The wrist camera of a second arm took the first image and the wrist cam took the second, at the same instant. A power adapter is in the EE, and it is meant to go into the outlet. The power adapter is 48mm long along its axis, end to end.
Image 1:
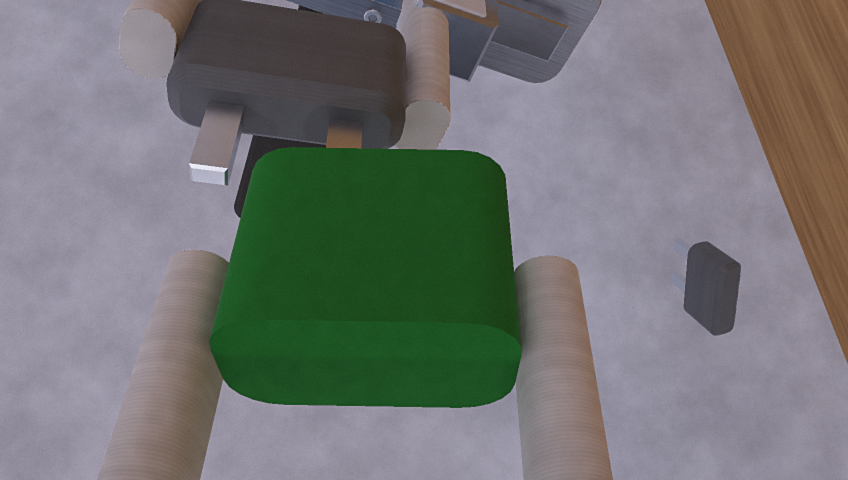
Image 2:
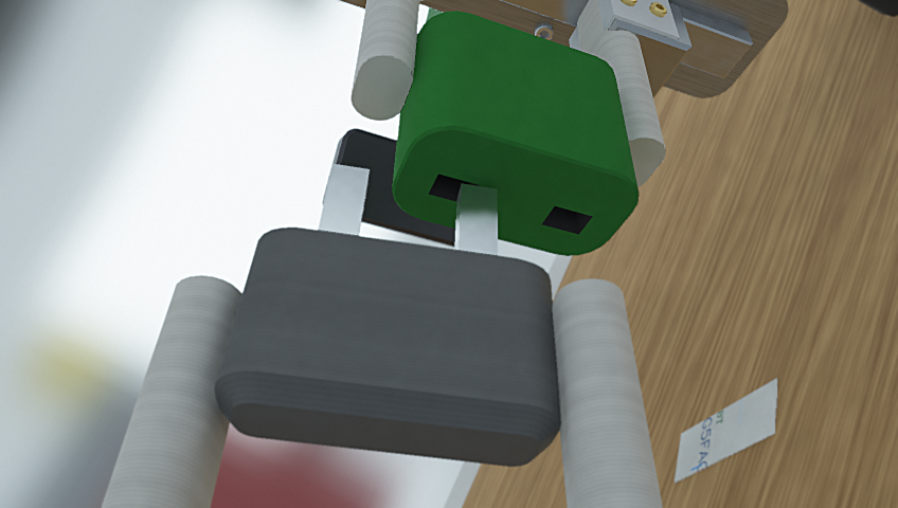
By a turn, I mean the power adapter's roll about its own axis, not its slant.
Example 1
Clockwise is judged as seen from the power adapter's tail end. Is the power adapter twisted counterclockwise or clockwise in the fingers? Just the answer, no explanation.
Clockwise
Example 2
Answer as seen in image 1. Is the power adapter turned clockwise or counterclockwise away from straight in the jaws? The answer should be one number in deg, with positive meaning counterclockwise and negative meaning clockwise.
+10
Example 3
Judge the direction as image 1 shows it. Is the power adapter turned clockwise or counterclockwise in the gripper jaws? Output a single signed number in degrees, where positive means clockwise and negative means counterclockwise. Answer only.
-10
